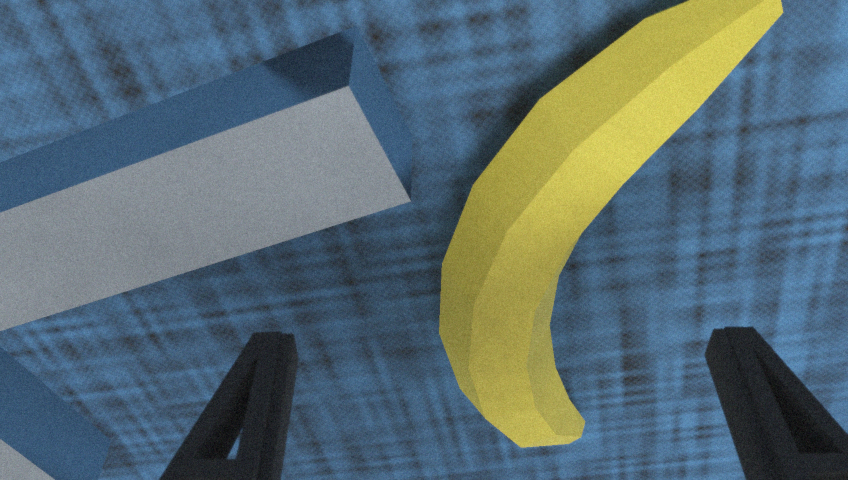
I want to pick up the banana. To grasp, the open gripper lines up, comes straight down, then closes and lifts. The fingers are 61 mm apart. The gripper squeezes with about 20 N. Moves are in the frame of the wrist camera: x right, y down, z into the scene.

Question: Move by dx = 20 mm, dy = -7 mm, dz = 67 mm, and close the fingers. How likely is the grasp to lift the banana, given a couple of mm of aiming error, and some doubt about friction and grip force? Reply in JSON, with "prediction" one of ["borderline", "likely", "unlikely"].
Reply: {"prediction": "borderline"}
